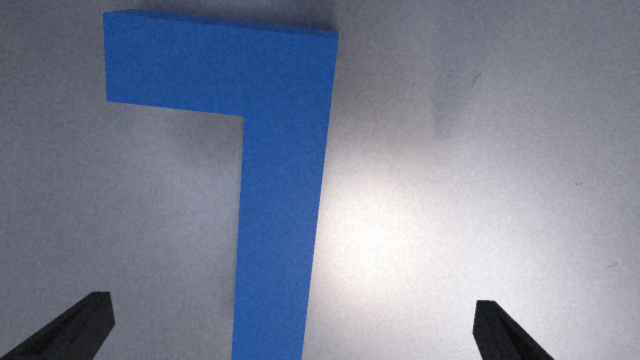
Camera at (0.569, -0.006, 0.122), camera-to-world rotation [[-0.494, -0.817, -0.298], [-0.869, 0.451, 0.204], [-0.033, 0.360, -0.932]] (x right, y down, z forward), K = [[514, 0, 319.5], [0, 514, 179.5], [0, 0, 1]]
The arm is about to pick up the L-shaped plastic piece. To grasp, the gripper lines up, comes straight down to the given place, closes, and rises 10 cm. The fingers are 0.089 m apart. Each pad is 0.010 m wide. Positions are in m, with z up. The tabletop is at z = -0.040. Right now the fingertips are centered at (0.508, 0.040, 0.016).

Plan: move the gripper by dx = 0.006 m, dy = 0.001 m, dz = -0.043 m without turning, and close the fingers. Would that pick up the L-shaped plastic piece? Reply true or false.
true

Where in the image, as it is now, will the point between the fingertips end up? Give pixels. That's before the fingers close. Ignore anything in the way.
(290, 219)

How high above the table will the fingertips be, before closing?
0.013 m
